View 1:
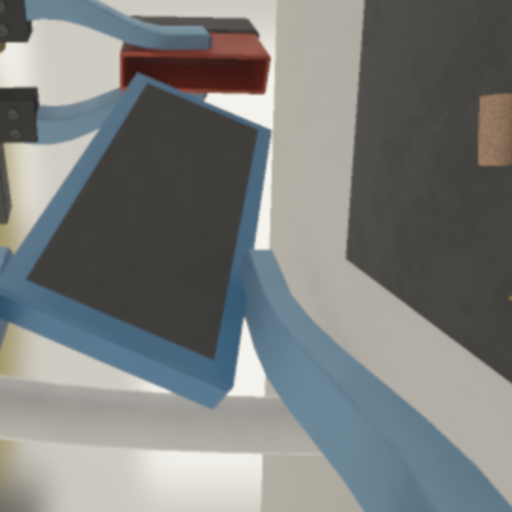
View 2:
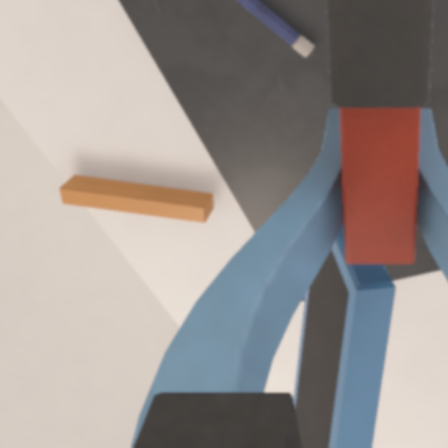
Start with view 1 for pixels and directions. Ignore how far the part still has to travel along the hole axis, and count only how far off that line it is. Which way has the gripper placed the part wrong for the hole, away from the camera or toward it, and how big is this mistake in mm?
Away from the camera, 8.9 mm.
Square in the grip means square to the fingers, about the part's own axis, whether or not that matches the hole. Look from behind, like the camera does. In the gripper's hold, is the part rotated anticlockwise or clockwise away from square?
It's rotated clockwise by 16 degrees.
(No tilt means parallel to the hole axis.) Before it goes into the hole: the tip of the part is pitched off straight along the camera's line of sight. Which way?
Toward the lens
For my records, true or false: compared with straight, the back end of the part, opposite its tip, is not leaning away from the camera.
False
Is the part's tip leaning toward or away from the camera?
It's leaning toward the camera.
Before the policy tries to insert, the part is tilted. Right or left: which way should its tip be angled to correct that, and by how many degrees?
Left, 14 degrees
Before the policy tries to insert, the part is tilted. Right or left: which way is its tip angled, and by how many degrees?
Right, 14 degrees
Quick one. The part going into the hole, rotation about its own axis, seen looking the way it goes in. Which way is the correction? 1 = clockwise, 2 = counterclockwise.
2
